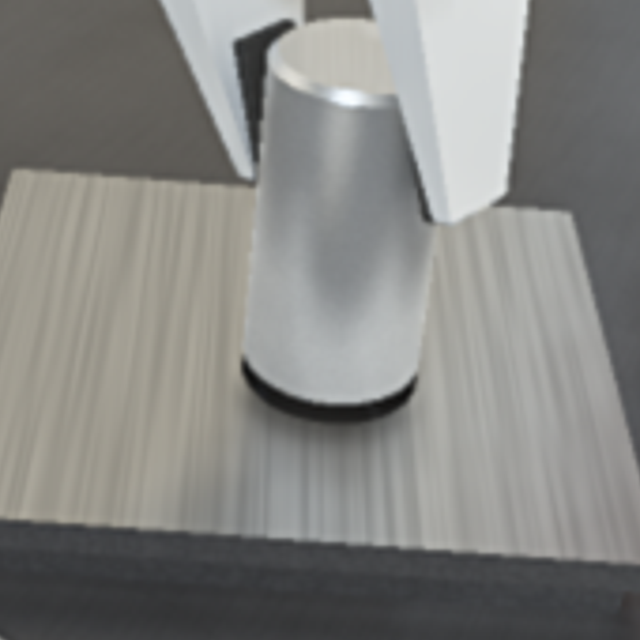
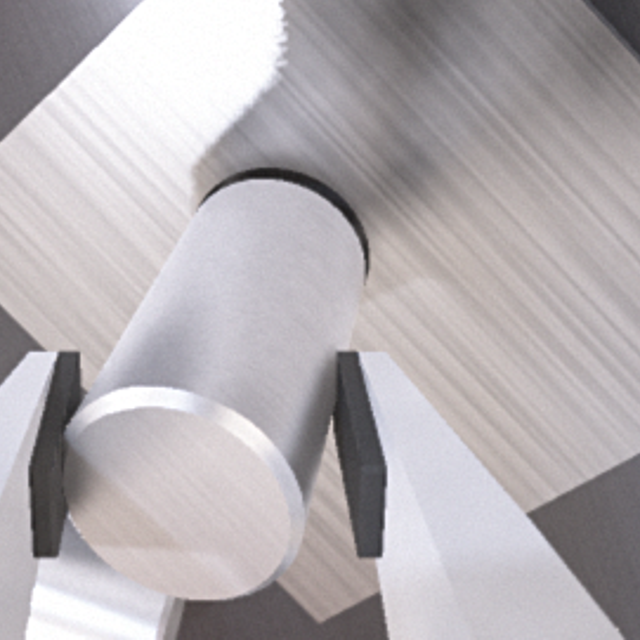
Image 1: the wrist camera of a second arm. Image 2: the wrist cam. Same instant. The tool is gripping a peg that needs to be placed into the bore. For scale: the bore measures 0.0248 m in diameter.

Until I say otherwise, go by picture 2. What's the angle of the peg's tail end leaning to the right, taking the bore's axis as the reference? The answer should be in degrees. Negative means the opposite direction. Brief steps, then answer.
Tip at x=274, y=258
30 mm back along its center line: x=218, y=397
If it were straight, that would be at x=218, y=398
The difference has a component of 1.4 px to the left
At about 9.39 px/mm, that's 1.4 / 9.39 = 0.1 mm
Its tail end leans asin(0.1 / 30) = 0° that way
Answer: 0
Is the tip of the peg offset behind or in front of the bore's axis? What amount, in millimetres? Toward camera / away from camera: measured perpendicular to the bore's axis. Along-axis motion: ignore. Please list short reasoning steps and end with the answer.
Picture 2: tip at x=274, y=258, bore at x=278, y=250
Picture 1: tip at x=330, y=357, bore at x=329, y=370
Let g be the gap along the axis, d the offset away from picture 2's camera, and s the offset to the right in picture 2
s ≈ 0.0 mm
In picture 2 it looks 1.1 mm out along the axis: 0.53 g + 0.85 d = 1.1
In picture 1 it looks 1.9 mm out along the axis: 0.83 g + 0.29 d + 0.48 s = 1.9
Solving: g = 2.3 mm, d = -0.2 mm
Answer: 0.2 mm in front
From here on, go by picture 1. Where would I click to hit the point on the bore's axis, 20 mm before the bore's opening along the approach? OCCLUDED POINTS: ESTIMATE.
x=343, y=248
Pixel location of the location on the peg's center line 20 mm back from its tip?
x=344, y=234
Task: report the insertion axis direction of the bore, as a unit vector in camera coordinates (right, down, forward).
[-0.08, 0.87, 0.49]
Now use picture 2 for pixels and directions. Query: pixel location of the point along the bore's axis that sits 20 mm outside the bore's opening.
x=244, y=334
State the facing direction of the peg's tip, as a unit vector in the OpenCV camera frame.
[0.26, -0.33, 0.91]
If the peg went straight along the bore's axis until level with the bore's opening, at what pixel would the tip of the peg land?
x=278, y=250
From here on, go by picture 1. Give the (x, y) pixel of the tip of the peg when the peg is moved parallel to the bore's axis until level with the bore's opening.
x=328, y=371
